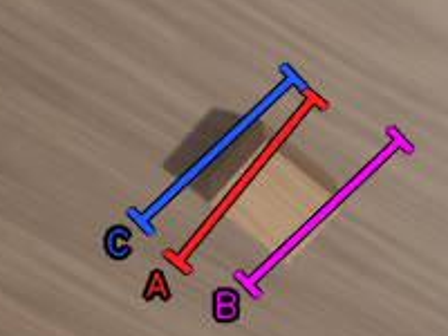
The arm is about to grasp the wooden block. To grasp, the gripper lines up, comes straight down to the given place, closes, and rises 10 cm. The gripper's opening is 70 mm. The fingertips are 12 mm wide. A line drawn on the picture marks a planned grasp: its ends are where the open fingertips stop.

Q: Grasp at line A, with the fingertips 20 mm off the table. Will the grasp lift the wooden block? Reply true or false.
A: true
